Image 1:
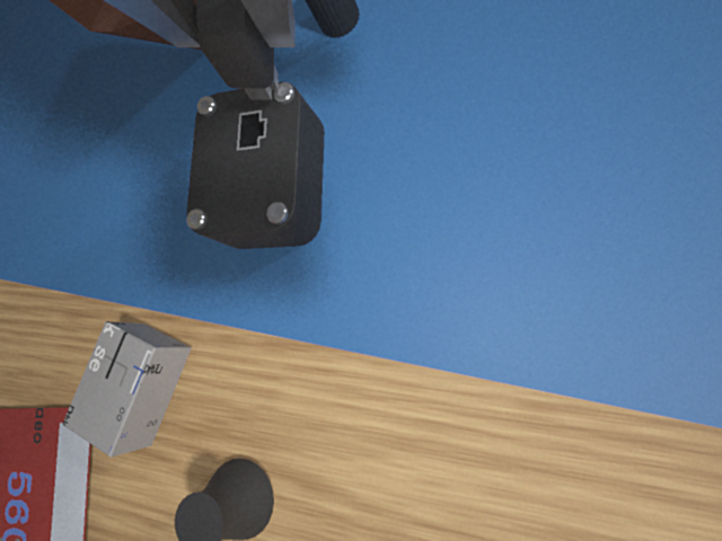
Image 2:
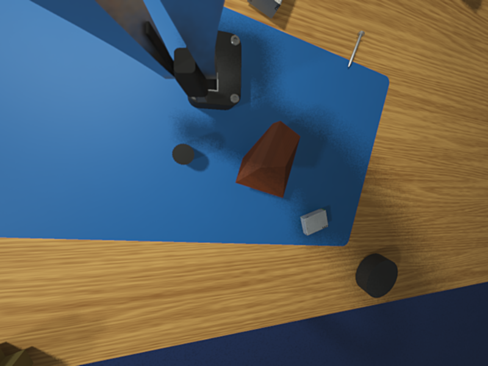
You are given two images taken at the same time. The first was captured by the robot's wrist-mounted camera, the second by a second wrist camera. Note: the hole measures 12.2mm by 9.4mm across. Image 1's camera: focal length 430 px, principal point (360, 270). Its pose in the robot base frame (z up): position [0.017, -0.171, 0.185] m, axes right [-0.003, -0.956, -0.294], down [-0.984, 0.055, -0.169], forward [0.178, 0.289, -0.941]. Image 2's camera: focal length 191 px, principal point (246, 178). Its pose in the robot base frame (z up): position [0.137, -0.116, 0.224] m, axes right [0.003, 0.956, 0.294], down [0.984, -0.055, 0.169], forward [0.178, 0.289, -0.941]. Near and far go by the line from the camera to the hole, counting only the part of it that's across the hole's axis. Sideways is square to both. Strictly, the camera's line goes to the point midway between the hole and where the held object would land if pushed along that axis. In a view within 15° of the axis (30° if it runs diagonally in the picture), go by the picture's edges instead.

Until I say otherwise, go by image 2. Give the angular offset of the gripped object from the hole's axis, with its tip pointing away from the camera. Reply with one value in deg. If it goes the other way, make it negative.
-3

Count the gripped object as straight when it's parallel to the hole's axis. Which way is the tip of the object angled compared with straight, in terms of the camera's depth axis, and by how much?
Toward the camera, 3°

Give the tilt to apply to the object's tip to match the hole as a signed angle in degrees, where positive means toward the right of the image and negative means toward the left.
-20°

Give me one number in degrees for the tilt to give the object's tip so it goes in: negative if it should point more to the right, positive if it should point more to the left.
+20°

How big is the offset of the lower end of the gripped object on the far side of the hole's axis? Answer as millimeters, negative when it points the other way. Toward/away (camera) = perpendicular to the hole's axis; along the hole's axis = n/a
-14

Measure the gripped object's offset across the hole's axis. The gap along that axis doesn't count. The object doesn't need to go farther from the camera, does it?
Yes, it does.
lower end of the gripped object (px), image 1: (261, 82)
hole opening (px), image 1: (249, 130)
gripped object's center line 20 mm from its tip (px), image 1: (244, 50)
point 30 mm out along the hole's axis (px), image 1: (190, 78)
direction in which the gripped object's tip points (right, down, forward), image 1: [0.00, 0.00, 1.00]
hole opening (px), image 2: (212, 81)
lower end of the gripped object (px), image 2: (202, 94)
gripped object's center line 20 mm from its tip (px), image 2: (195, 80)
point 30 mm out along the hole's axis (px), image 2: (218, 66)
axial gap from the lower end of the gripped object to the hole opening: 7 mm
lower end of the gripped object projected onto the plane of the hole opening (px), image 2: (201, 96)
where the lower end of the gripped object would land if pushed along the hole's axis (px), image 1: (272, 95)

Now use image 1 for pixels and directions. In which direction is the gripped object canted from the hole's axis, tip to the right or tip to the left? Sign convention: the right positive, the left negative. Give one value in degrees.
-5

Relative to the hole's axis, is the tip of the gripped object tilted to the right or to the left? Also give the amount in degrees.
5° left
